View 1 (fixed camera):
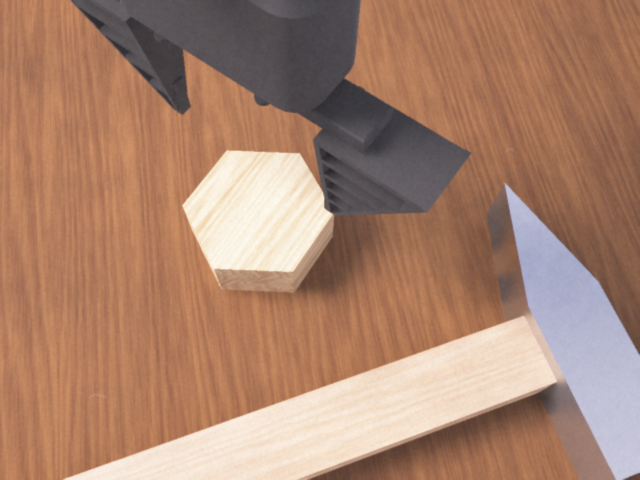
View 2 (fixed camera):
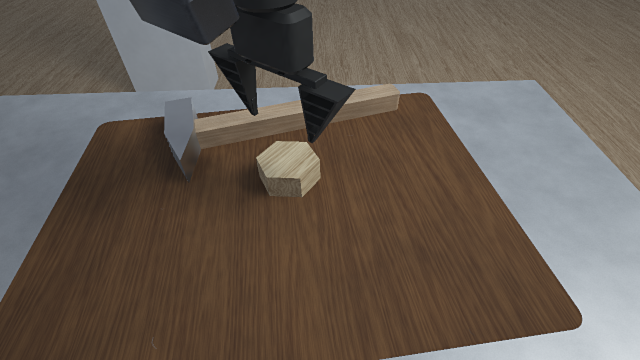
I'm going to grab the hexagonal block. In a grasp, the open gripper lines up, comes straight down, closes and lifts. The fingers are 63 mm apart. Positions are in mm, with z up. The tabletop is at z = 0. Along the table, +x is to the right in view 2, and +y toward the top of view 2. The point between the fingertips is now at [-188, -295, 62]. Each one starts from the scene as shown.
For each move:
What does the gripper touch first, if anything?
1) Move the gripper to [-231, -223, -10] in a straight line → The hexagonal block
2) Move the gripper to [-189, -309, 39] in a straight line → Nothing
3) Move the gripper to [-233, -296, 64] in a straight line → Nothing
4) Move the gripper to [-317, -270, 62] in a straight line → Nothing
